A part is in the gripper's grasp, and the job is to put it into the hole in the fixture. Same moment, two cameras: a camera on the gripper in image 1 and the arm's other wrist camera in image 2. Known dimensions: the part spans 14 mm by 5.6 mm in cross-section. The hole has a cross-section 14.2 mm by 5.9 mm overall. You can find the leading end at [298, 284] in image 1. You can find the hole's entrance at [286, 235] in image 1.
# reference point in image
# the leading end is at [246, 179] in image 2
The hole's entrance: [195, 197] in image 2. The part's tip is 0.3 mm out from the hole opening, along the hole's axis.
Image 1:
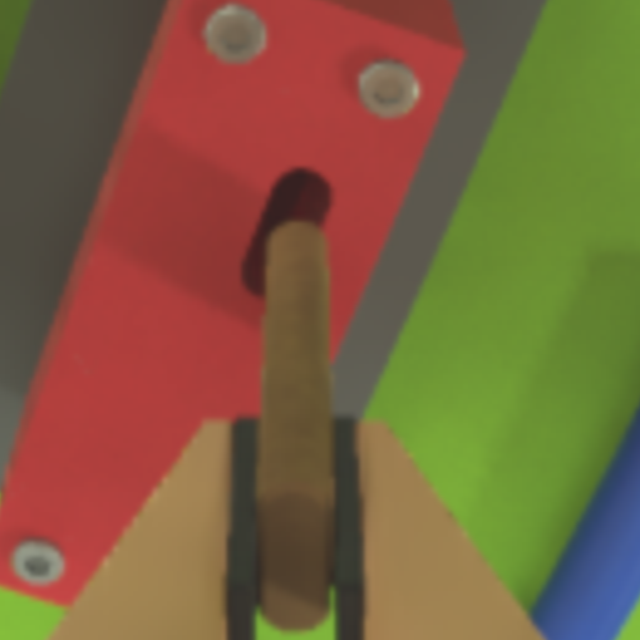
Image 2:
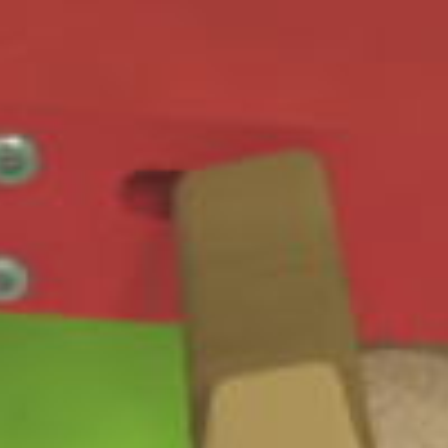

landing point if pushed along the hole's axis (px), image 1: [298, 283]
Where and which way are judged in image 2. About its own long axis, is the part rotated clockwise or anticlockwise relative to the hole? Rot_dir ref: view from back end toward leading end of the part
anticlockwise
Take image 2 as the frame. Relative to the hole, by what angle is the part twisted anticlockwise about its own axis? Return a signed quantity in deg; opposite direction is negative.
20.5
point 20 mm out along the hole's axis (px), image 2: [203, 355]
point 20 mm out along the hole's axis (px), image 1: [285, 332]
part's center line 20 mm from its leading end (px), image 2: [267, 338]
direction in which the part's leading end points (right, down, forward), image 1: [0.01, -0.33, 0.94]
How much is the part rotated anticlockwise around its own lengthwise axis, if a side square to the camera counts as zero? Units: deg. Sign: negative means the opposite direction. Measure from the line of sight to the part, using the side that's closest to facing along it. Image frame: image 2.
6.0
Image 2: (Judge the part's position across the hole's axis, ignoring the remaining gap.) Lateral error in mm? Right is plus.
4.8 mm
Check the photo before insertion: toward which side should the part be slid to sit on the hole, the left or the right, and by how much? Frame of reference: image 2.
The left, 4.8 mm
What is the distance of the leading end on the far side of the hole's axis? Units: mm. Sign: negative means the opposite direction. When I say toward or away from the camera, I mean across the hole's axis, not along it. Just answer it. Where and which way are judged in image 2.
-1.9
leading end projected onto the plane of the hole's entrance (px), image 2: [246, 177]
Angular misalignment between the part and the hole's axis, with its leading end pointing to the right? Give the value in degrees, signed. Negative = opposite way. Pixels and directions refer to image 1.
0.5
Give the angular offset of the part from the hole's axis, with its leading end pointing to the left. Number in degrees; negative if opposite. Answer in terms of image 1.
-0.5
